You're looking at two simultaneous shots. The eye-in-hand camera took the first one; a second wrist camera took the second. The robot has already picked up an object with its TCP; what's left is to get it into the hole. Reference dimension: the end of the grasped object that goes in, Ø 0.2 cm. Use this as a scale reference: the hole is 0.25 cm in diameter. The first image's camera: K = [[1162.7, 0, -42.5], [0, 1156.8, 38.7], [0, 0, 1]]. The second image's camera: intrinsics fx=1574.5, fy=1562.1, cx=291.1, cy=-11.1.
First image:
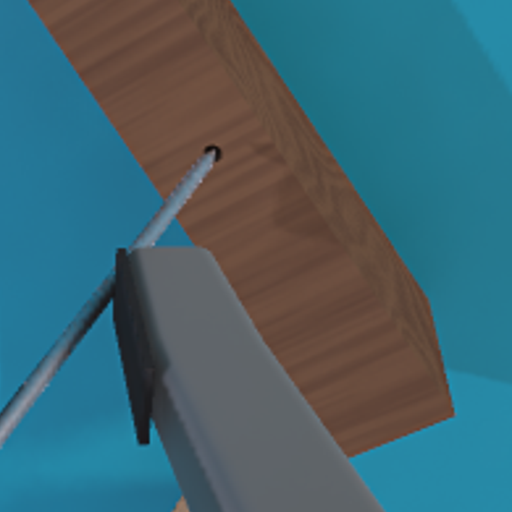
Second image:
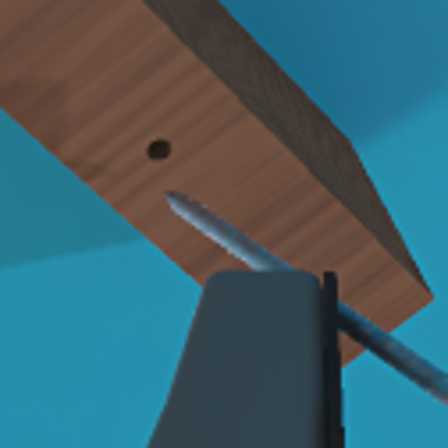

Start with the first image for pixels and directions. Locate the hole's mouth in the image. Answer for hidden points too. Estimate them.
(212, 153)

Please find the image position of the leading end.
(214, 150)

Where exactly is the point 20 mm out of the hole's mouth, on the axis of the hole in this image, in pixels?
(202, 217)

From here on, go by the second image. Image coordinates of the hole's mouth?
(159, 150)

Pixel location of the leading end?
(164, 191)

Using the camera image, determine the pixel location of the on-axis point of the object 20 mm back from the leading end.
(274, 269)

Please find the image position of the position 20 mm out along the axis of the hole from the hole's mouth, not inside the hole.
(203, 277)

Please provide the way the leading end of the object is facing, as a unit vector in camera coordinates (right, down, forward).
[-0.54, -0.23, 0.81]

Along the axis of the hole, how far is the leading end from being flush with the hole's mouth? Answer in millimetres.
4 mm

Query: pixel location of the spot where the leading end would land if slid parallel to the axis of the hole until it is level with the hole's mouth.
(156, 168)

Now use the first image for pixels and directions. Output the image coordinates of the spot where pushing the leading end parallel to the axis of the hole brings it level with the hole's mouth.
(216, 139)

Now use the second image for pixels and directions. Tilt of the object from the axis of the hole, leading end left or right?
Left

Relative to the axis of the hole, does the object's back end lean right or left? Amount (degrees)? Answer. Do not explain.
20° right

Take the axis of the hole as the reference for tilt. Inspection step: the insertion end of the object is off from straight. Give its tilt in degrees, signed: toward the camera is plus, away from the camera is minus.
-7°

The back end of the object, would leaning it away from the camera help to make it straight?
Yes

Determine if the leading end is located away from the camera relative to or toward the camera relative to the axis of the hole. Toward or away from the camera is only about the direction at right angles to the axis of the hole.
Away

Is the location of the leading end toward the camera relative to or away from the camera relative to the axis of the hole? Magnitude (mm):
2 mm away

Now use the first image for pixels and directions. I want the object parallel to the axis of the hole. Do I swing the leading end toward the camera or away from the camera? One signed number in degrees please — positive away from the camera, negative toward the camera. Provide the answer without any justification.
13

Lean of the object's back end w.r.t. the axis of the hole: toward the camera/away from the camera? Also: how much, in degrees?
13° away
